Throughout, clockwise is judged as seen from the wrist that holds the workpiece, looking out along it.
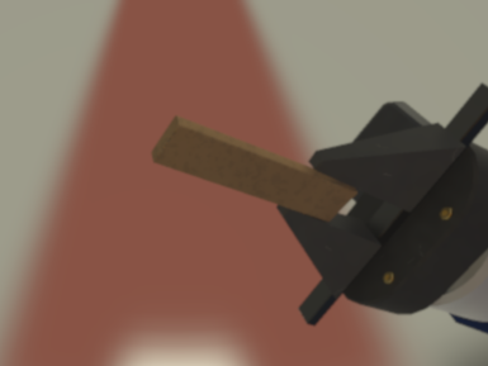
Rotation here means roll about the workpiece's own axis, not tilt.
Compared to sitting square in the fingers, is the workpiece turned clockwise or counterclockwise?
counterclockwise
